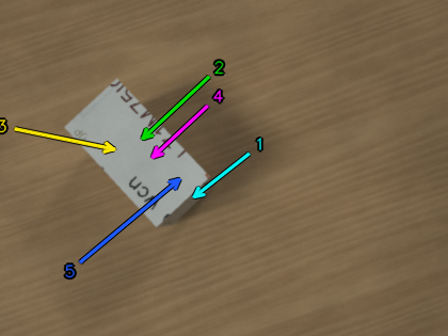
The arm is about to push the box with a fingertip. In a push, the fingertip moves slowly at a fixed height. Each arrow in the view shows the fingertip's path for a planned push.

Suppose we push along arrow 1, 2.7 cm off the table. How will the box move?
It slides, and turns clockwise by about 25° (seen from above).
